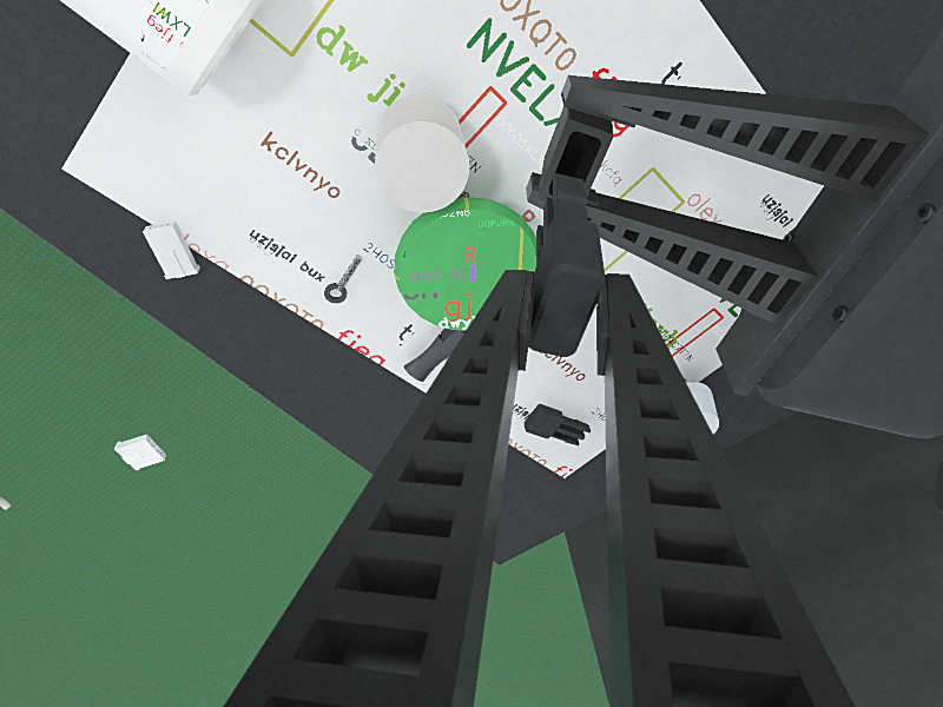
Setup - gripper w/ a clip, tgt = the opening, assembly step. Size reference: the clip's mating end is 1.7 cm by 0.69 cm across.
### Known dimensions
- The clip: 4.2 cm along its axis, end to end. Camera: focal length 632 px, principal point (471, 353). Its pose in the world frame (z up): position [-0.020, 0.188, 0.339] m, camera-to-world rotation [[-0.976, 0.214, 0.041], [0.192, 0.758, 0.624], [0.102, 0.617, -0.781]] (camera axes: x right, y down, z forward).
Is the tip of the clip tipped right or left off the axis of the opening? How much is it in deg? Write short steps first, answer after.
Tip at (559, 206)
30 mm back along its center line: (562, 278)
If it were straight, that would be at (552, 272)
The difference has a component of 11.0 px right
At about 5.09 px/mm, that's 11.0 / 5.09 = 2.2 mm
Its tail end leans asin(2.2 / 30) = 4° that way, so its tip points left
Answer: 4 degrees left
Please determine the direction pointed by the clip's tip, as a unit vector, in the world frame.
[-0.19, -0.01, -0.98]
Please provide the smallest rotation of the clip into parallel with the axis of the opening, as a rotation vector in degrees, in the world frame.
[3, 4, -1]
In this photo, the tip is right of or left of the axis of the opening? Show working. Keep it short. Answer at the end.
Tip at (559, 206), opening at (573, 167)
Gap along the axis ≈ 22.5 mm
Pushed straight in, it lands at (563, 168)
Its miss has a component of 10.5 px left
Scale that way ≈ 3.86 px/mm
Offset = 10.5 / 3.86 = 2.7 mm
Answer: left
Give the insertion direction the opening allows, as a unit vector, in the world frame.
[-0.25, 0.04, -0.97]
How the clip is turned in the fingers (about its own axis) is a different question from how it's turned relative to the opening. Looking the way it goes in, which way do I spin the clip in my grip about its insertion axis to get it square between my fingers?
Counterclockwise
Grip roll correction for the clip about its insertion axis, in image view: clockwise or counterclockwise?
counterclockwise
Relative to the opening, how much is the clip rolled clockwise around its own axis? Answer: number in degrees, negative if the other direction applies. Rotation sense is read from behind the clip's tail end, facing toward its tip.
-4
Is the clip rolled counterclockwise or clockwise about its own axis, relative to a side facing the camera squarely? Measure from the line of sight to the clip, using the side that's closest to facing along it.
clockwise
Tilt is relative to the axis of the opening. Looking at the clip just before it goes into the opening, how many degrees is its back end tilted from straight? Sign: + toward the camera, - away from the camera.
-3°
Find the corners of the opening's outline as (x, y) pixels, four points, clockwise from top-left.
(572, 129), (603, 140), (575, 203), (546, 193)
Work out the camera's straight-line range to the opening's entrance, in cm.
17.4 cm
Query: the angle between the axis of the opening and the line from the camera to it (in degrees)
22
